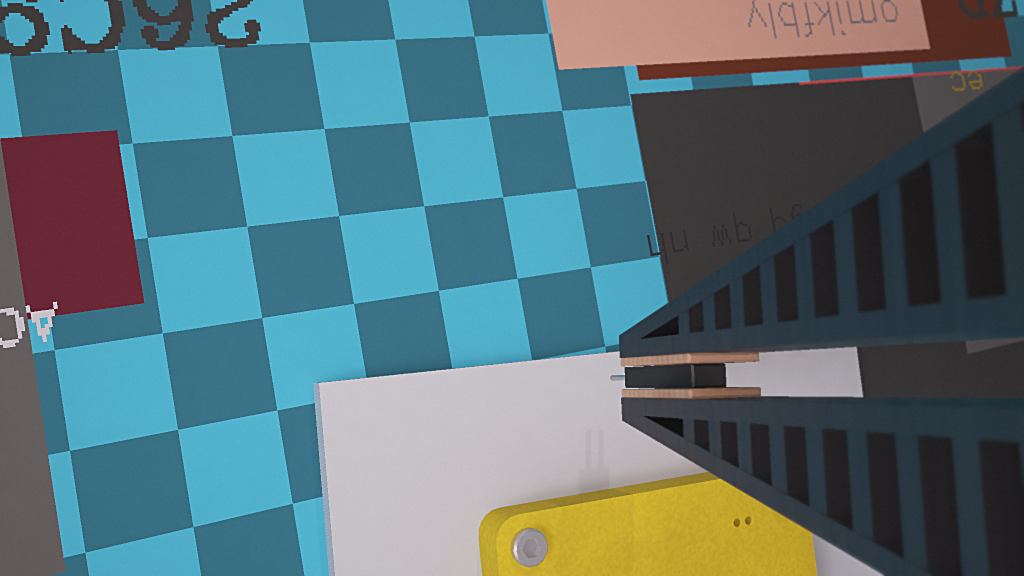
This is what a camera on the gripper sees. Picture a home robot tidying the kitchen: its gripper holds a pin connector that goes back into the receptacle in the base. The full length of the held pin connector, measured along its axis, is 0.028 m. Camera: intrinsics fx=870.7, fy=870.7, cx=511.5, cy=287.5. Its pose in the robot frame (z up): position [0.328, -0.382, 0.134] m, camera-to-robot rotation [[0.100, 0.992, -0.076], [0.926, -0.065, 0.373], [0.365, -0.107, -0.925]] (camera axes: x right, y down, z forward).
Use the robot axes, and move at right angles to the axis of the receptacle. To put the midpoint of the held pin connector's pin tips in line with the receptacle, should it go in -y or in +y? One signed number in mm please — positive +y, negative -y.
22.8

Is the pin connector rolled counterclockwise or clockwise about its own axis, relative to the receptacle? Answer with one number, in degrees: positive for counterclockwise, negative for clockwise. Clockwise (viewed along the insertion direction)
-5

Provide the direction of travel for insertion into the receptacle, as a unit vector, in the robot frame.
[0.00, 0.00, -1.00]

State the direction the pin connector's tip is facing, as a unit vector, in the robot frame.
[0.00, 0.00, -1.00]

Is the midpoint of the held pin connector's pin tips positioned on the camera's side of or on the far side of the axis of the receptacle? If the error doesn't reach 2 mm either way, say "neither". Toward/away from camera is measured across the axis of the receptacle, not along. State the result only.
camera's side

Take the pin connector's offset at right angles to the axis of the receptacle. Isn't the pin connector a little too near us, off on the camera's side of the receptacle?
Yes

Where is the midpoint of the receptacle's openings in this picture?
(743, 521)

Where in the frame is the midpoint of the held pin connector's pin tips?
(618, 377)

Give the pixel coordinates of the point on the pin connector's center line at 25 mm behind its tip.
(697, 375)

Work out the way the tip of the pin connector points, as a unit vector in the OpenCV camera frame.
[-0.37, 0.11, 0.92]

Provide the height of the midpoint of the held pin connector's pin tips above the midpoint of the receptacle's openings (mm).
0.1 mm

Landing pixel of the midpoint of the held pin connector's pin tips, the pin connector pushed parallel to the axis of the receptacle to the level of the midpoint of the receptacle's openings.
(618, 377)
